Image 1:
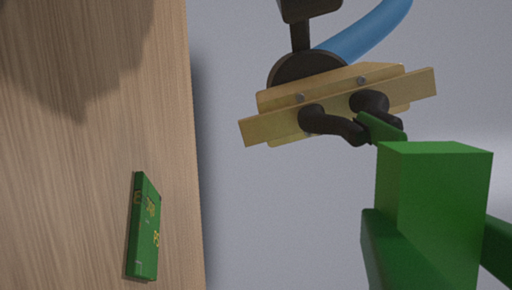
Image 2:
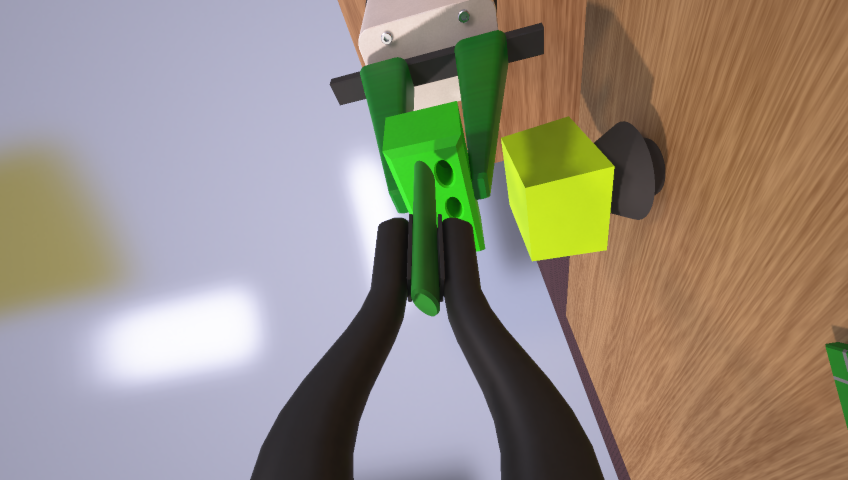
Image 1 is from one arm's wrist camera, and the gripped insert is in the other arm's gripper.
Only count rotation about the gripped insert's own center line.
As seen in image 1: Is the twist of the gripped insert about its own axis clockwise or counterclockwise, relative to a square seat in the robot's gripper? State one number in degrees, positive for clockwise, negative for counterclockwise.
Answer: 22
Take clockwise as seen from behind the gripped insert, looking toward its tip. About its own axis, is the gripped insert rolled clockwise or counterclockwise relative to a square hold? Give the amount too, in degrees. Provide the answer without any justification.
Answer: counterclockwise, 22 degrees
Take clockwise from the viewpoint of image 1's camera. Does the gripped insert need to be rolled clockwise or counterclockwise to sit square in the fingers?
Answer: counterclockwise
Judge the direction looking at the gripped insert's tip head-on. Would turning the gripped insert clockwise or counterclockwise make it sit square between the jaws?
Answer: counterclockwise
